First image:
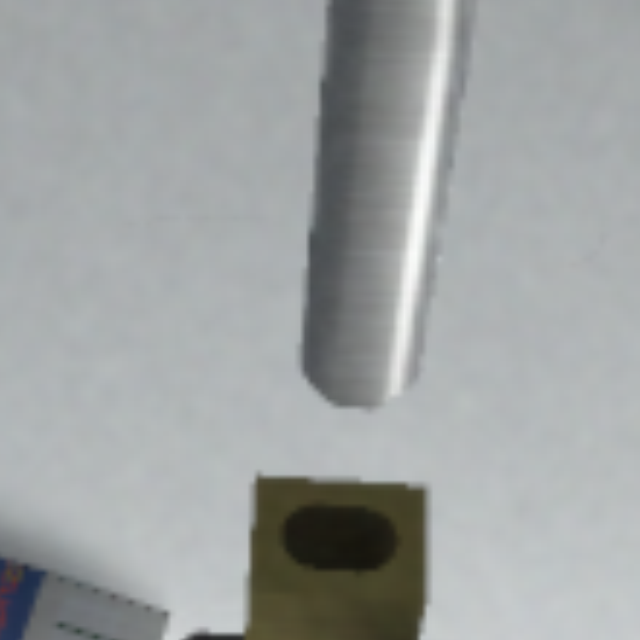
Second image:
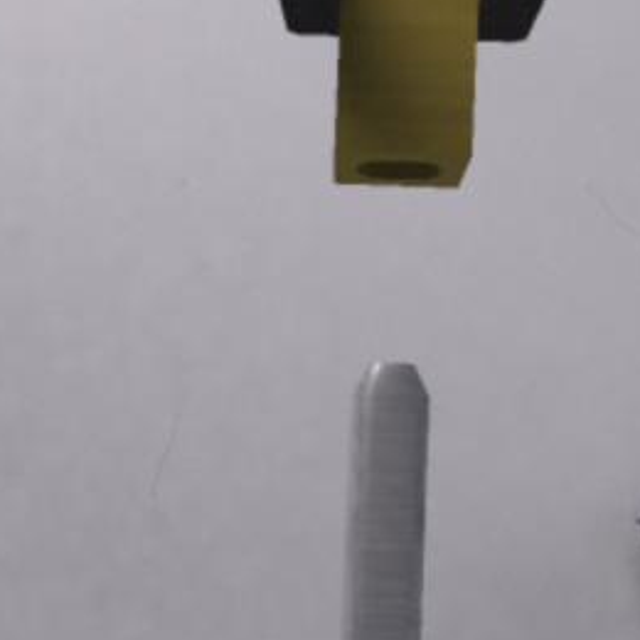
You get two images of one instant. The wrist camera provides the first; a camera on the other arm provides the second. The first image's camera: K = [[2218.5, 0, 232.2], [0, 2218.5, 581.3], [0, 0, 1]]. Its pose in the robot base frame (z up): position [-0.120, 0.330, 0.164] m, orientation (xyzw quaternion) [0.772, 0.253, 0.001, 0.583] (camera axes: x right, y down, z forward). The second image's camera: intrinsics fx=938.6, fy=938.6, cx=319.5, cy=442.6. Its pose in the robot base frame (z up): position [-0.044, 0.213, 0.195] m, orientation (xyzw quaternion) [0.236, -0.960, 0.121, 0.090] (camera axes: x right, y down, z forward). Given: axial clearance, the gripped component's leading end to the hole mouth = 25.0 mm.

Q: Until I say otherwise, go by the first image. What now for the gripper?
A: It's lined up and straight, so slide it straight in.
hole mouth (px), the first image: (339, 537)
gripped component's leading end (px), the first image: (357, 390)
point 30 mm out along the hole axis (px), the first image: (361, 356)
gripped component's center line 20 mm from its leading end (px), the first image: (374, 244)
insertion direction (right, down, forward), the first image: [-0.02, 0.49, 0.87]
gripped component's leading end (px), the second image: (391, 364)
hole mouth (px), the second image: (399, 170)
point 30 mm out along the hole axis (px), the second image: (390, 404)
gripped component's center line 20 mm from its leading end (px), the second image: (385, 522)
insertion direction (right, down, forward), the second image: [0.04, -1.00, 0.04]
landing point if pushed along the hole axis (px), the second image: (399, 170)
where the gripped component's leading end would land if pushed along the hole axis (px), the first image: (339, 537)
